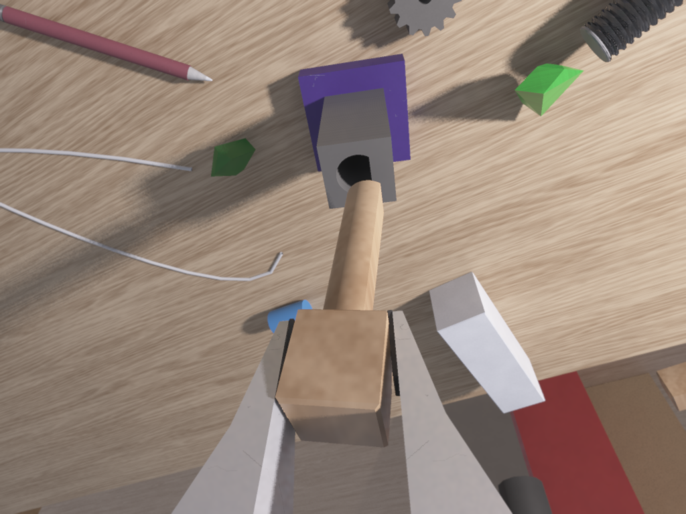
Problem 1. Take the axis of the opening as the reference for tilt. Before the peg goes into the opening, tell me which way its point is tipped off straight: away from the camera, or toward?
Toward
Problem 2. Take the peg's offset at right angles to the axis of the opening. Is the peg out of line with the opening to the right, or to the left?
right
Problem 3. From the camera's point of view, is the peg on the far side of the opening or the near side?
The far side
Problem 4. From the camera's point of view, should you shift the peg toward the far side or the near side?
The near side
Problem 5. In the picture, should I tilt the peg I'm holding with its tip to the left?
Yes
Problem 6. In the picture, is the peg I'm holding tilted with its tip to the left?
No
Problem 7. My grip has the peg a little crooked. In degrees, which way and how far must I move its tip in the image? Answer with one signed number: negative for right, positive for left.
7.1°
